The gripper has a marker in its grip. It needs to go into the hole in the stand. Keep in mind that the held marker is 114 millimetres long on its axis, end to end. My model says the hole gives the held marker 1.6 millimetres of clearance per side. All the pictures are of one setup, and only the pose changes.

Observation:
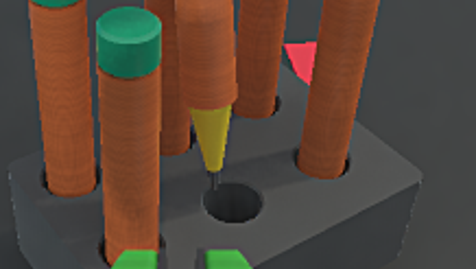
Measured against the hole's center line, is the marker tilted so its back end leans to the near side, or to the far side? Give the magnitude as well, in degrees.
far side, 7°
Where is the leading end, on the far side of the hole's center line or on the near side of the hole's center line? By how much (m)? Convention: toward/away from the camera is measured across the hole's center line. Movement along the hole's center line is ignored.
near side, 0.0035 m
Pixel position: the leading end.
[215, 189]
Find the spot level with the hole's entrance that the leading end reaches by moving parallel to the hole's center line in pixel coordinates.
[214, 206]
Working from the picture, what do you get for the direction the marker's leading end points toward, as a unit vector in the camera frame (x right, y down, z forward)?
[0.07, 0.82, 0.56]
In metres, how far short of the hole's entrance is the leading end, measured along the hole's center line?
0.0076 m

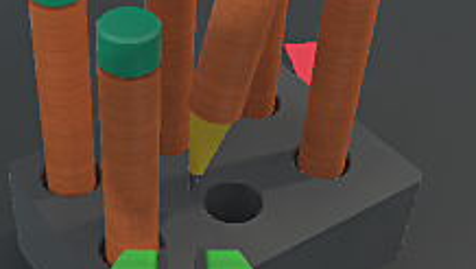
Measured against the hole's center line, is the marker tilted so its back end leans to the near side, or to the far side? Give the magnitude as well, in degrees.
far side, 1°
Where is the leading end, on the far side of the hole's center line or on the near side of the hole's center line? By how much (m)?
near side, 0.0052 m
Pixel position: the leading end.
[190, 189]
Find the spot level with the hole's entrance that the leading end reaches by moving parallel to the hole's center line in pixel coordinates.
[189, 208]
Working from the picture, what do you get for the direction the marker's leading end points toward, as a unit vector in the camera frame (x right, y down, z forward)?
[-0.21, 0.73, 0.65]
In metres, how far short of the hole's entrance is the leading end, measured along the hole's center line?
0.0082 m

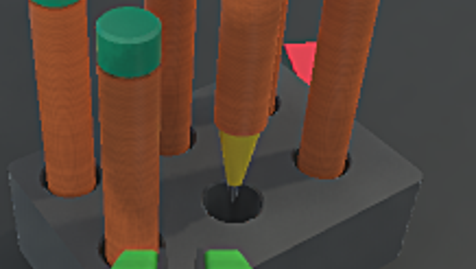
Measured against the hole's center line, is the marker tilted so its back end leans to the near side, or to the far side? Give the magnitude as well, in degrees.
0°
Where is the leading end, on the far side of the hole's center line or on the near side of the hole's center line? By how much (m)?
0.0000 m
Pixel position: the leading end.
[232, 200]
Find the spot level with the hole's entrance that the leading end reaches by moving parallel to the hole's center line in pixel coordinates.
[232, 200]
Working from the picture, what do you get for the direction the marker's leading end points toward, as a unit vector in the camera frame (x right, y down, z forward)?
[-0.03, 0.74, 0.67]
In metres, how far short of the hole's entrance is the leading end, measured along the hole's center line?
0.0001 m

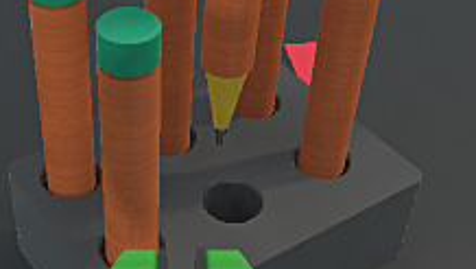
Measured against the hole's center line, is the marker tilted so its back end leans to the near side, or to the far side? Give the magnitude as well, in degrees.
near side, 2°
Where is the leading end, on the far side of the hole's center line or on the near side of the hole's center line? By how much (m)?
far side, 0.0146 m
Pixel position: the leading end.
[219, 144]
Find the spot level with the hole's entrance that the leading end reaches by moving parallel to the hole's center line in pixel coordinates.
[217, 168]
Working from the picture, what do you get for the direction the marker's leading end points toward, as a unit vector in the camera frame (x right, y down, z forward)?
[-0.04, 0.71, 0.70]
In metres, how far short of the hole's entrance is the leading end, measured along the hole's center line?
0.0106 m
